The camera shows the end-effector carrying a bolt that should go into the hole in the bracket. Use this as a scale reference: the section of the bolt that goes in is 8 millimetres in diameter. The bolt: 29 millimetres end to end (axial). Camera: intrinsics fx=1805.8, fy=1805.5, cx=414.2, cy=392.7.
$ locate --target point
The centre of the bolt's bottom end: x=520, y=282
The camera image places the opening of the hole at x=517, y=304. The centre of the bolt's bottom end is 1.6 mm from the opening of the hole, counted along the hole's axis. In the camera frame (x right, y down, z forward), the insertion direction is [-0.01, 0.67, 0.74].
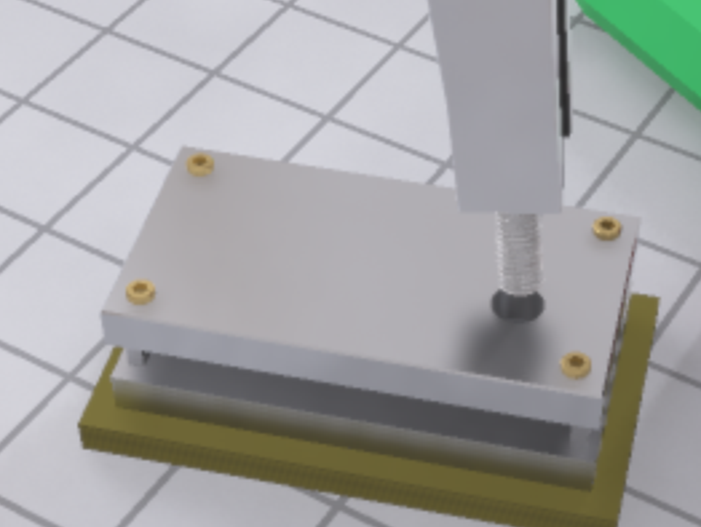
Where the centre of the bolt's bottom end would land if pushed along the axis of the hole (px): x=520, y=289
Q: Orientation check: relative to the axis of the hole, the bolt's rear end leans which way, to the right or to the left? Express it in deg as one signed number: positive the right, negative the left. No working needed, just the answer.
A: -4.3
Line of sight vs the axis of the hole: 45.2°
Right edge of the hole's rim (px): x=544, y=306
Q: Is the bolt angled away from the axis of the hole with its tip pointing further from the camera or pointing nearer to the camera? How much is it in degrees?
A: 6.6° nearer
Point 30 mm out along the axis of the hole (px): x=527, y=169
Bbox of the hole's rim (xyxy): [490, 285, 544, 323]
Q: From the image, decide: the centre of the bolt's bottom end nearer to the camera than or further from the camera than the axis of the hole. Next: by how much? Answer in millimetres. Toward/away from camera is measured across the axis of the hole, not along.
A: 4 mm further
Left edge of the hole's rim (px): x=490, y=302
